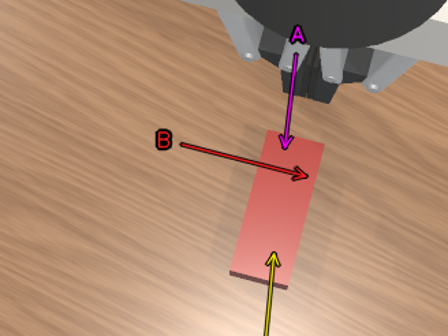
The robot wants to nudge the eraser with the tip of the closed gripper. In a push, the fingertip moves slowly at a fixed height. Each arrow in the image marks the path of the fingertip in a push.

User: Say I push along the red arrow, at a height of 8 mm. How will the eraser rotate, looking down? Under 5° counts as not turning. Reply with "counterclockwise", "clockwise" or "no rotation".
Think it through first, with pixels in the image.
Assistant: The push goes from [181, 144] to [305, 176].
In the image, it goes mostly right.
The center of mass is at [277, 209].
The push's line passes above the center of mass.
Pushing right, above the center of mass, turns it clockwise.
Answer: clockwise
